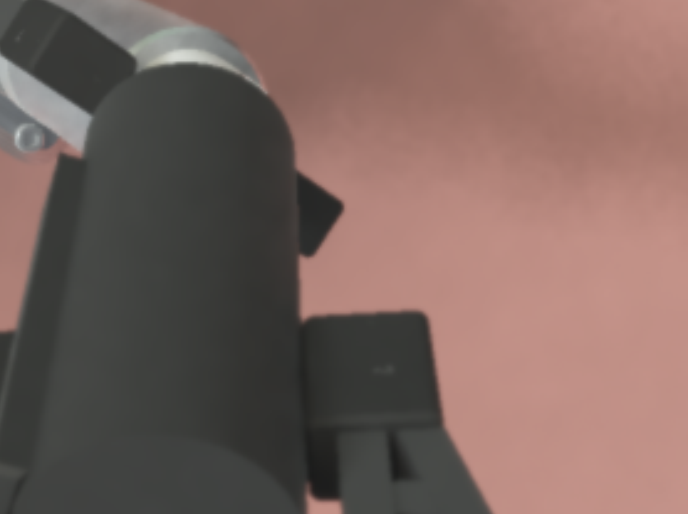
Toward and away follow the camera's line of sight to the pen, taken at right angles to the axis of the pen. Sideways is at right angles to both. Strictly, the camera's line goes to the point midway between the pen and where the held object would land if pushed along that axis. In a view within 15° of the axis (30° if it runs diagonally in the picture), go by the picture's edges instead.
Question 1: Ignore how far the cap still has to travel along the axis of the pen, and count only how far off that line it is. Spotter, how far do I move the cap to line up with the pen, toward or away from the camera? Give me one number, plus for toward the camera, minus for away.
-9.1 mm
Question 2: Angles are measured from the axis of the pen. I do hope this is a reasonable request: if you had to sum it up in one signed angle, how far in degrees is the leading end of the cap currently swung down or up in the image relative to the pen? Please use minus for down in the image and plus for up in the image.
+24°
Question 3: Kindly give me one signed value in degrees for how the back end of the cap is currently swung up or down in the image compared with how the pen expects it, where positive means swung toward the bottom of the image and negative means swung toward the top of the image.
+24°
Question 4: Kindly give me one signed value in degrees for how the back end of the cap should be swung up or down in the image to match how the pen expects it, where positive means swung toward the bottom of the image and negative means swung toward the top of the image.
-24°
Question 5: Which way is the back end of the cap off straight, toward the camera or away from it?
Toward the camera, by 11°.
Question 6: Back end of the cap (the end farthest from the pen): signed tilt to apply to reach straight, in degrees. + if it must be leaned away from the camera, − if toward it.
11°
